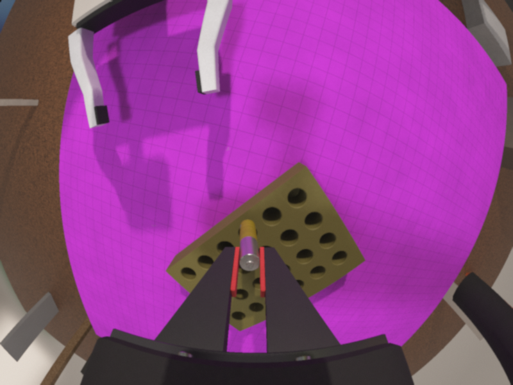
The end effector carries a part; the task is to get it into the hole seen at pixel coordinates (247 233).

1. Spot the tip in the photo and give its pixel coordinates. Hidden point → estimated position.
[247, 226]
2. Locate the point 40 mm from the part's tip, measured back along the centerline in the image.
[249, 258]
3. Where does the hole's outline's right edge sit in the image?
[257, 234]
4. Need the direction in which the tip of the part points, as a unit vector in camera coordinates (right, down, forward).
[-0.07, -0.28, 0.96]
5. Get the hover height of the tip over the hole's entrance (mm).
4 mm
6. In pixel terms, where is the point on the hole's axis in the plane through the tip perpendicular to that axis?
[247, 236]
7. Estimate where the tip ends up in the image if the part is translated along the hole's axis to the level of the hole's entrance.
[247, 224]
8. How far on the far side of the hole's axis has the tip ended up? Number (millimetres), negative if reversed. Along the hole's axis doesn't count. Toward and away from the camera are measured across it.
-8
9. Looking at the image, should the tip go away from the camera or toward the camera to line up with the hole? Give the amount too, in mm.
Away, 8 mm
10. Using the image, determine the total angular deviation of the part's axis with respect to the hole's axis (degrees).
4°
